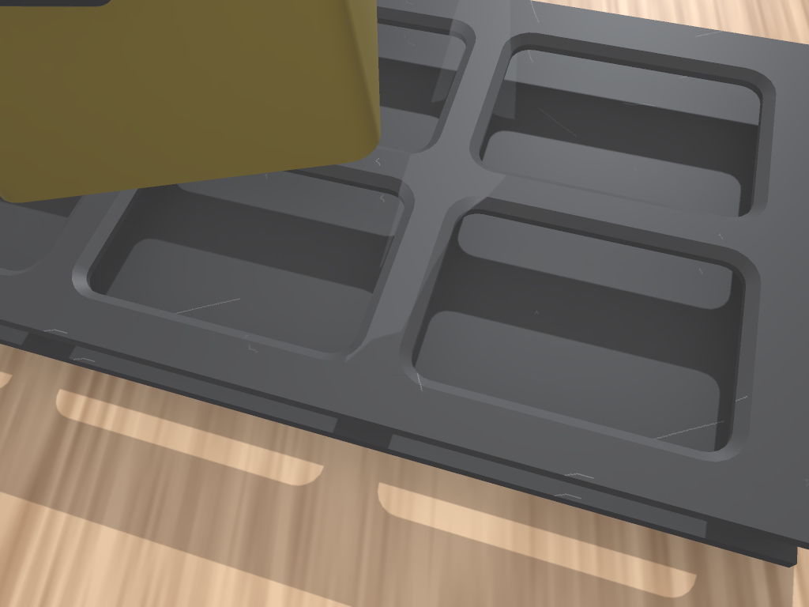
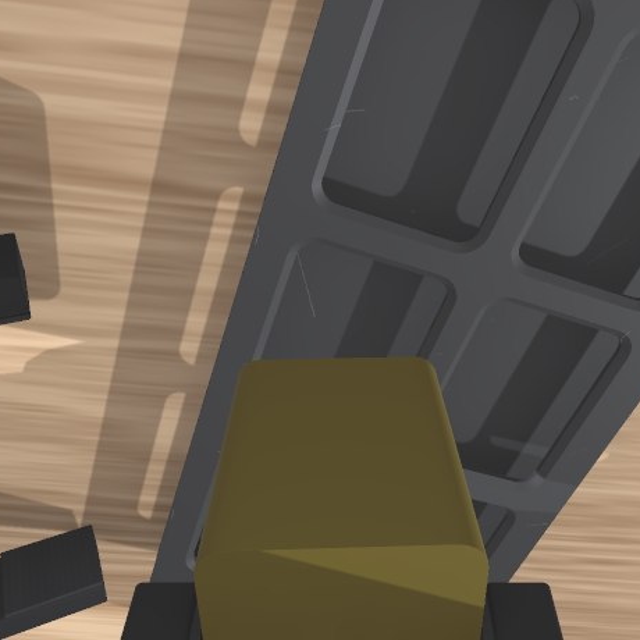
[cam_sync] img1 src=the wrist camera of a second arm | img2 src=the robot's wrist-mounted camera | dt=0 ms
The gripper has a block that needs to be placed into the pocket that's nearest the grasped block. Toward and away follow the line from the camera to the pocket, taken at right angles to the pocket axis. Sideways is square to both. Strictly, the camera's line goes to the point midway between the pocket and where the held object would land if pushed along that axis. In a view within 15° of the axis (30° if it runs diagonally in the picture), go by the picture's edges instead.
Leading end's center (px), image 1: [196, 85]
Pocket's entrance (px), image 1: [246, 234]
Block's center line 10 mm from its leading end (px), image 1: [167, 26]
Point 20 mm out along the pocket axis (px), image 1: [217, 163]
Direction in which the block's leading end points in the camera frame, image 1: [0.13, 0.50, 0.85]
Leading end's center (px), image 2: [338, 472]
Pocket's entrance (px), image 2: [341, 355]
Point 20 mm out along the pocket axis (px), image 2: [341, 408]
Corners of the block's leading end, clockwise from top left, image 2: [236, 360], [436, 356], [424, 565], [255, 570]
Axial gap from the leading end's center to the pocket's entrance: 37 mm
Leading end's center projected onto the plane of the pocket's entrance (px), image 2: [339, 361]
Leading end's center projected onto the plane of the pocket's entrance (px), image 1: [256, 237]
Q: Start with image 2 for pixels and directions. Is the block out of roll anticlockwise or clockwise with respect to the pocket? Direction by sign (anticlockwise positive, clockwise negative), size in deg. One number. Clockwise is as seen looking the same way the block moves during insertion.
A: +19
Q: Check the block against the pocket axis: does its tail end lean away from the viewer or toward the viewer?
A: Toward
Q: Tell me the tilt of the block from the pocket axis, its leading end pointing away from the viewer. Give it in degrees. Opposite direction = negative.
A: +5
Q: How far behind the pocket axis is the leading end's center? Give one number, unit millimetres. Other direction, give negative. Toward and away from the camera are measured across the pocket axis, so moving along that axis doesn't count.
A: +2
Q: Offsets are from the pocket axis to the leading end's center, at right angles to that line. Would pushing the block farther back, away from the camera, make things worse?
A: Yes
